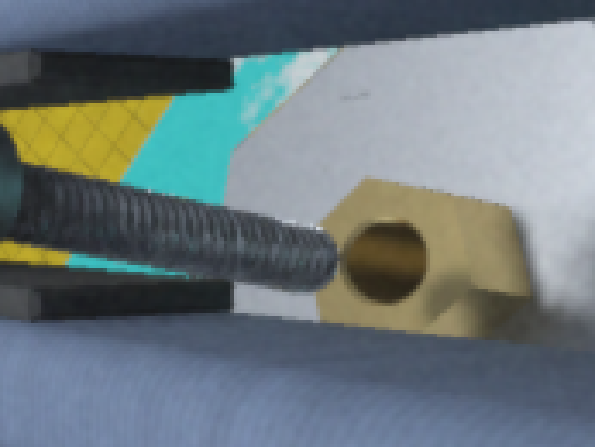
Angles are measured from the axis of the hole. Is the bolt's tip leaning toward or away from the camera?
It's leaning away from the camera.
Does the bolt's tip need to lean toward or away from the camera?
It needs to lean toward the camera.
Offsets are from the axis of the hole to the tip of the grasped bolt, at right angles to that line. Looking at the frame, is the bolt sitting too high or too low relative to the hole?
Too low
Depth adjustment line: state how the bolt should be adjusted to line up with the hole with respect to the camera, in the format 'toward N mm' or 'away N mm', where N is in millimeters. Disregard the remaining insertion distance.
away 4.5 mm
